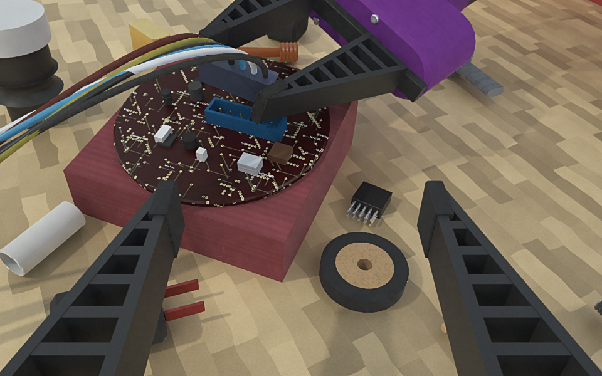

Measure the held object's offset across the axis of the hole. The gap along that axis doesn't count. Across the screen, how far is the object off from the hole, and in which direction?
2.7 mm to the left
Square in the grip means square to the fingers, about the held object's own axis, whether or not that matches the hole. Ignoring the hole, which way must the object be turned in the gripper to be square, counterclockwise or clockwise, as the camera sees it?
It must be turned clockwise in the gripper.
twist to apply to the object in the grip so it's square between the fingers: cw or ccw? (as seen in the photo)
cw
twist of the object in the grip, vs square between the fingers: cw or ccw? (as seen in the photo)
ccw
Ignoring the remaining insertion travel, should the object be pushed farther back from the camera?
No.
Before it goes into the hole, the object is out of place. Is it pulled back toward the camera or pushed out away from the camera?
Pushed out
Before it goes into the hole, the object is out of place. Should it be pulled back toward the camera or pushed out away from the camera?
Pulled back
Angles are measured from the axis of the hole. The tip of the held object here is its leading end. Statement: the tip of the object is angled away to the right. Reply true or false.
false
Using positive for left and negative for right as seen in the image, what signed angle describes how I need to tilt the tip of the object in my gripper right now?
-3°
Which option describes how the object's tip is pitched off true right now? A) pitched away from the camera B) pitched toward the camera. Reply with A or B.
A
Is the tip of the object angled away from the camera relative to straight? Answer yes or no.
yes
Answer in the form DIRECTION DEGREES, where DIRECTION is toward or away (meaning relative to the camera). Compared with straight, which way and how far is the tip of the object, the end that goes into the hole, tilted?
away 16
